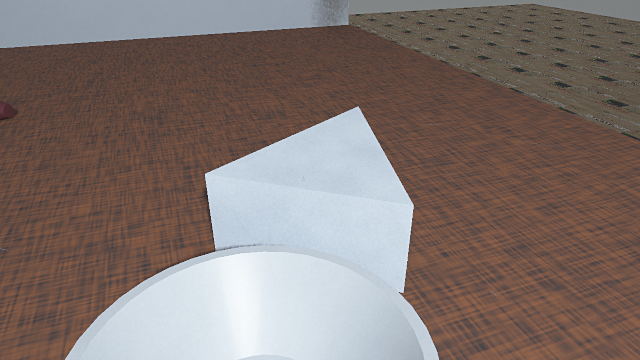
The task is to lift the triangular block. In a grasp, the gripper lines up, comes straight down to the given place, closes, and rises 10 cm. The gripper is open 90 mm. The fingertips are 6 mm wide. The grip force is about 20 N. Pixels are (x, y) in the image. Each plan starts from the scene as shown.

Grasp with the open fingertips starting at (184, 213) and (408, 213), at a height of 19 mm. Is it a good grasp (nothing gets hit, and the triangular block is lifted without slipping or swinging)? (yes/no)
yes

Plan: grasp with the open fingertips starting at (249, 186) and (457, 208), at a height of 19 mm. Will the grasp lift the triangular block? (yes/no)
yes

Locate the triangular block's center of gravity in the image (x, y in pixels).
(326, 193)

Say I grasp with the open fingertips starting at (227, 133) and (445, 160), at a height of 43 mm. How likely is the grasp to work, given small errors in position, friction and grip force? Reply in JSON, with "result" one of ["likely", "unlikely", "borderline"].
{"result": "unlikely"}

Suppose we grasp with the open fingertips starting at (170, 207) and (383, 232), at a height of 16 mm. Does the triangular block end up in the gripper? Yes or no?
No

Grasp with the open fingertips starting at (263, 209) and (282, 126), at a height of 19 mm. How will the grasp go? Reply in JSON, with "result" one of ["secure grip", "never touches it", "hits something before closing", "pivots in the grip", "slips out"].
{"result": "hits something before closing"}
